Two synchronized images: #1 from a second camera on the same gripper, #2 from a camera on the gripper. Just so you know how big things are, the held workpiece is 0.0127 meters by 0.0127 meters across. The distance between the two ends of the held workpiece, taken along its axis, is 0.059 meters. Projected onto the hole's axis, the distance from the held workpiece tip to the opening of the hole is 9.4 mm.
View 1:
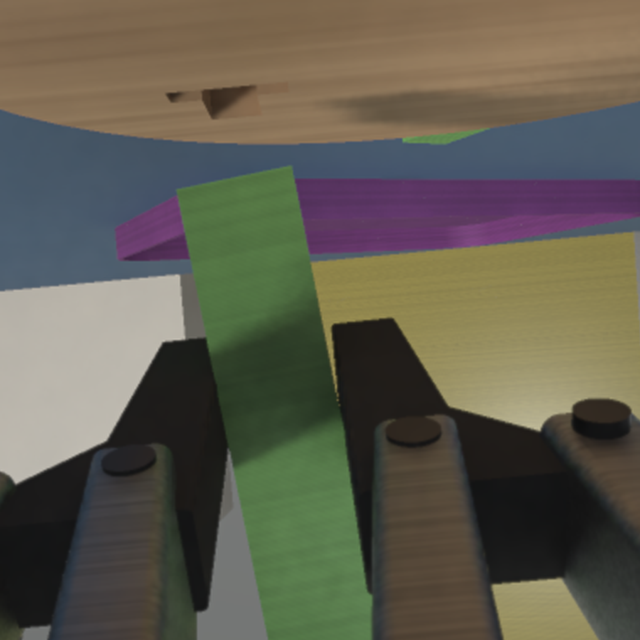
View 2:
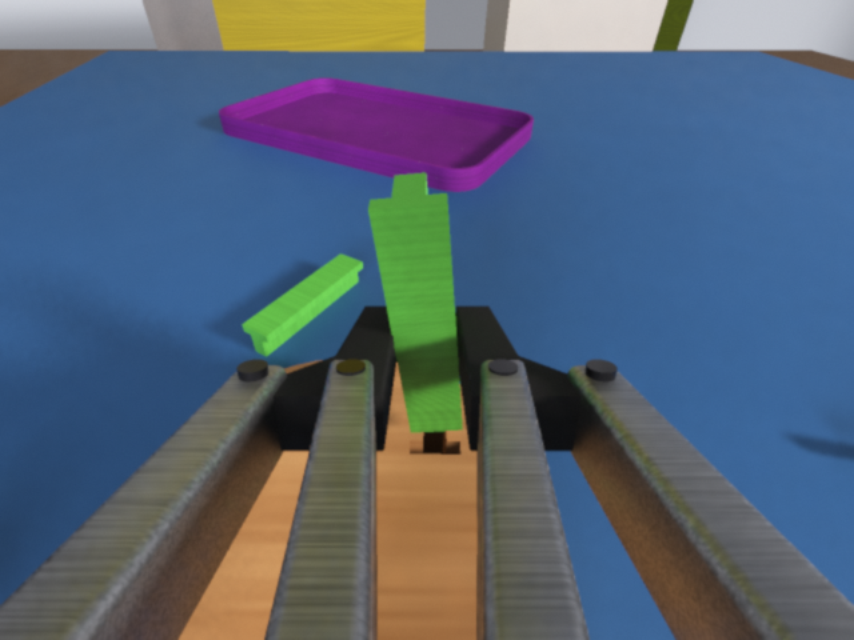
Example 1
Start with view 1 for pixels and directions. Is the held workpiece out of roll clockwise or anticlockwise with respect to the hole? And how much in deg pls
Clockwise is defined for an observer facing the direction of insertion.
0°
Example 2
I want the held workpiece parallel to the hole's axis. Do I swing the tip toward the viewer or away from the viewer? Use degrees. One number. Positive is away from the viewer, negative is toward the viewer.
0
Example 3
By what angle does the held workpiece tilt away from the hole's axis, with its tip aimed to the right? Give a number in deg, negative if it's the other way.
-7
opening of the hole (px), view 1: (231, 103)
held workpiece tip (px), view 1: (238, 186)
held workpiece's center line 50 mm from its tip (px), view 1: (323, 606)
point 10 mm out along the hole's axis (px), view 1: (239, 191)
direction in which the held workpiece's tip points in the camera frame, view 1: [-0.20, -0.98, -0.04]
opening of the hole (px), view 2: (434, 432)
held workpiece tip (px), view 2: (436, 410)
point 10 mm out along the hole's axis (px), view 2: (436, 409)
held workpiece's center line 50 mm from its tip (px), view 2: (414, 237)
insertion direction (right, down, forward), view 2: [-0.02, 0.76, 0.66]
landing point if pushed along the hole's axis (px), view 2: (434, 432)
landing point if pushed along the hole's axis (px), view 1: (231, 103)
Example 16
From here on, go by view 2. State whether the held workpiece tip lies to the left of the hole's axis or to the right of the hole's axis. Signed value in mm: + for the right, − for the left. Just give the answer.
0
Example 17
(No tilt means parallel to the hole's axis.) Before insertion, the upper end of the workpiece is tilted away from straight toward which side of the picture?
Left
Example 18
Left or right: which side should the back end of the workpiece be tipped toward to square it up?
Right
